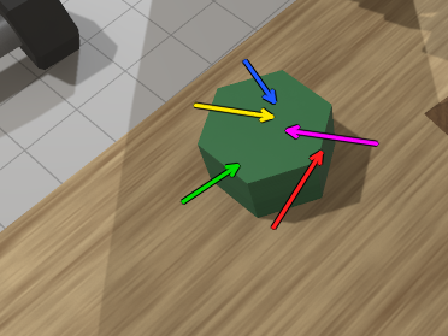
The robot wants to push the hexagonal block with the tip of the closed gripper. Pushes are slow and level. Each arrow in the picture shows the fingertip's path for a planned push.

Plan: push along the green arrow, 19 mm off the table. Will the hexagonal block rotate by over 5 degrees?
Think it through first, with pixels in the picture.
The push goes from (183, 201) to (237, 165).
In the picture, it goes mostly right.
The center of mass is at (270, 143).
The push's line passes through the center of mass.
Pushing right, through the center of mass, slides it with almost no turn.
Answer: No.
